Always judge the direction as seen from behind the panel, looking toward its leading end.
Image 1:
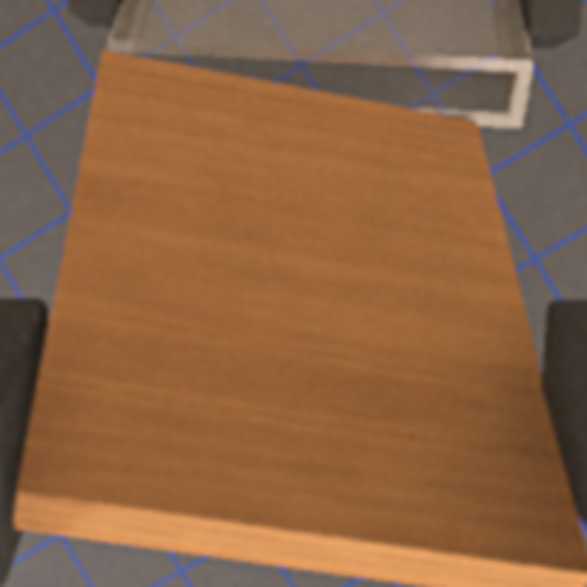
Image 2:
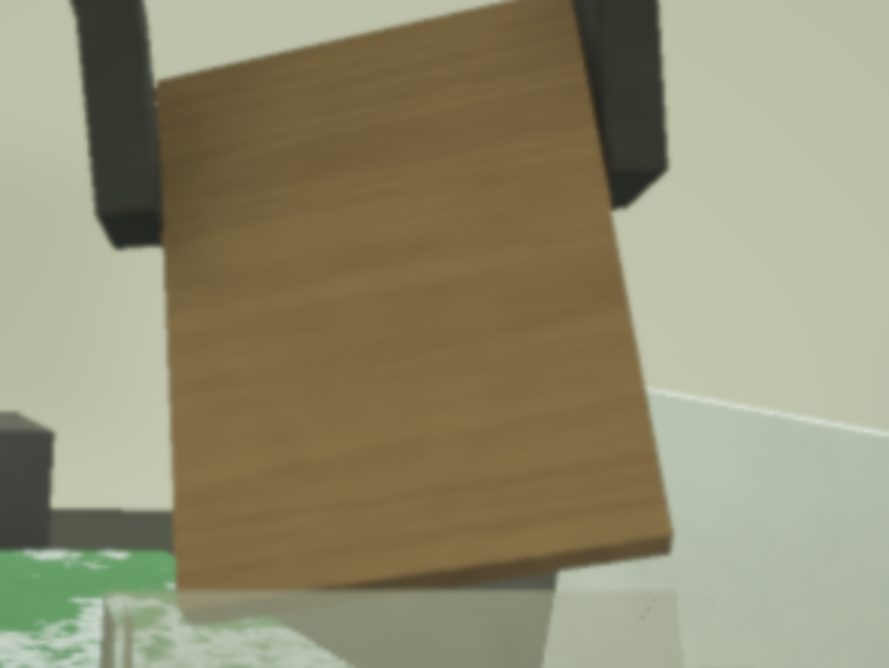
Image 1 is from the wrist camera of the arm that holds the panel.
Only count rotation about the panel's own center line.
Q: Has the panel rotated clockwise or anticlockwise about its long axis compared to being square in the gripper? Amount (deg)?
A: 12 deg clockwise
